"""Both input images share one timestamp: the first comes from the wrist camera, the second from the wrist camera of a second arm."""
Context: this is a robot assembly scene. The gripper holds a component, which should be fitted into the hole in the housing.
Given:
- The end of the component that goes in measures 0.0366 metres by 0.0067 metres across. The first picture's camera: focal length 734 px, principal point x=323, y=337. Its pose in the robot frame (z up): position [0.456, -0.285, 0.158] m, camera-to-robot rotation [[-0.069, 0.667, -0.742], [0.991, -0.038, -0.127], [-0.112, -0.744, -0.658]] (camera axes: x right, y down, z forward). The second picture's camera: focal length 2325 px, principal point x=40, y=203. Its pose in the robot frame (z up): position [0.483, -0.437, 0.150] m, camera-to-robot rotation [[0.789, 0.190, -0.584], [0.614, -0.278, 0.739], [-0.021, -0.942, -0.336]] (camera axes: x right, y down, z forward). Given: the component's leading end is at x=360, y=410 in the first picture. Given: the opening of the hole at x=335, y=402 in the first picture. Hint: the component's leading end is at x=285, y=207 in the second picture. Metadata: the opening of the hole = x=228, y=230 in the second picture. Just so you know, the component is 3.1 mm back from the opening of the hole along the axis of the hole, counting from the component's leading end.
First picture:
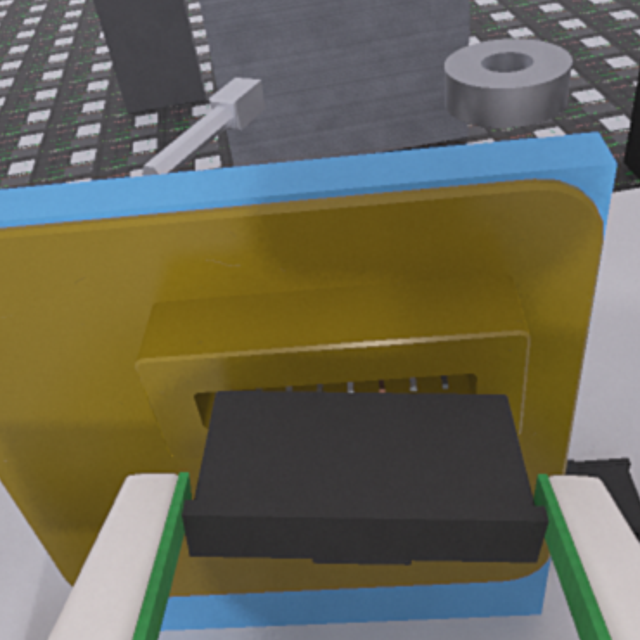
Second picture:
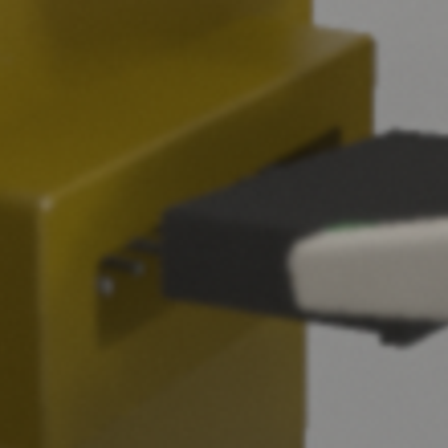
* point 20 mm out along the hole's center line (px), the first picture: x=334, y=532
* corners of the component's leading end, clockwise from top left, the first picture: x=215, y=389, x=508, y=392, x=500, y=431, x=220, y=427
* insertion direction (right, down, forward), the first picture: [0.01, -0.66, 0.75]
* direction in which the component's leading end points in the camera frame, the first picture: [0.02, -0.62, 0.79]
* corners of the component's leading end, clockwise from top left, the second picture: x=158, y=208, x=394, y=127, x=392, y=205, x=158, y=300
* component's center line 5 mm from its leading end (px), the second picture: x=342, y=214
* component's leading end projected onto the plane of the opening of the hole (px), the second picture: x=250, y=200
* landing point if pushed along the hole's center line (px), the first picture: x=359, y=393
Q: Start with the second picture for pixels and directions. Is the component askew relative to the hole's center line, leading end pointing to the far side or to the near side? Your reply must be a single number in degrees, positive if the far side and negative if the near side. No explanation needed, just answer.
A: 2
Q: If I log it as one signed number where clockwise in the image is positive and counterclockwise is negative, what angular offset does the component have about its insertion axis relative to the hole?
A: 6°
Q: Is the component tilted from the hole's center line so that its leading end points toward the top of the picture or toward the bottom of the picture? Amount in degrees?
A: 3° down
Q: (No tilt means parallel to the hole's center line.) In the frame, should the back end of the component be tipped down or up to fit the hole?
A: down
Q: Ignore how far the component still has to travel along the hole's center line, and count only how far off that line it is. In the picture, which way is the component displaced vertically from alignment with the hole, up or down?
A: Up
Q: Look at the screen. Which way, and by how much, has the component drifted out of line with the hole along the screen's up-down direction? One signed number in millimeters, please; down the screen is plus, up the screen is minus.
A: -2.6 mm
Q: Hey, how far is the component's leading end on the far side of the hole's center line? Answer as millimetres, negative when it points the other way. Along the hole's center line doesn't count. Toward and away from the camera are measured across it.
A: 2.6
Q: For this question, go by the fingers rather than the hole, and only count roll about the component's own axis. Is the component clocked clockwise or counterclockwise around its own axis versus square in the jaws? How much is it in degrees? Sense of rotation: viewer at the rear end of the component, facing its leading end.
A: 0°
